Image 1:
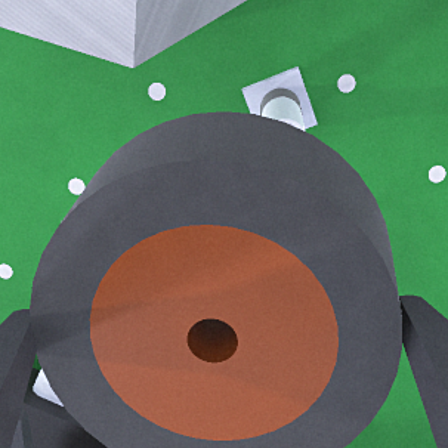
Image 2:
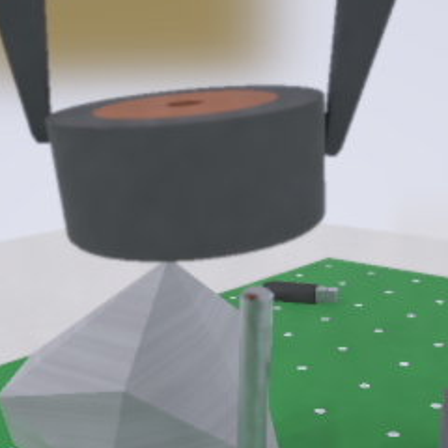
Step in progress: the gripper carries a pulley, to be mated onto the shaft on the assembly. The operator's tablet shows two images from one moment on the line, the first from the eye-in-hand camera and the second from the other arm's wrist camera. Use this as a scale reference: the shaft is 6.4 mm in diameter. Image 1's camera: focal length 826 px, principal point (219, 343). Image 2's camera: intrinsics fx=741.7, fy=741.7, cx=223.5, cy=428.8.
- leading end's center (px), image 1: (228, 270)
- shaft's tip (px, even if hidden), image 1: (300, 255)
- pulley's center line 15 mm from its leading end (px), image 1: (217, 319)
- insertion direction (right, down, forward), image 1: [0.02, -0.52, 0.85]
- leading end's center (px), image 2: (196, 223)
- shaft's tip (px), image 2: (257, 290)
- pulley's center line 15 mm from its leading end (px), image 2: (188, 138)
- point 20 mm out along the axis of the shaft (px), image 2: (260, 183)
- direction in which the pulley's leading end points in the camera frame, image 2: [0.08, 0.86, 0.50]
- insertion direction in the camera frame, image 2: [-0.01, 0.86, 0.51]
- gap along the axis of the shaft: 12 mm
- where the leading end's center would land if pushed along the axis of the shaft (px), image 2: (197, 284)
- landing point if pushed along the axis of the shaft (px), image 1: (229, 237)

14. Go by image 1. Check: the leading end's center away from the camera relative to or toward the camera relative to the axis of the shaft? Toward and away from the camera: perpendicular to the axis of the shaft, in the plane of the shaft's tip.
toward

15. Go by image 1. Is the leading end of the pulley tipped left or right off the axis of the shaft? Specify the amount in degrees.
5 degrees right

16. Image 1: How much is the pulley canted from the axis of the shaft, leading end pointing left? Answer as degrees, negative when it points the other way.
-5

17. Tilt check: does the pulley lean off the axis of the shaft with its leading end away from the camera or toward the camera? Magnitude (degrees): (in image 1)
1 degree away
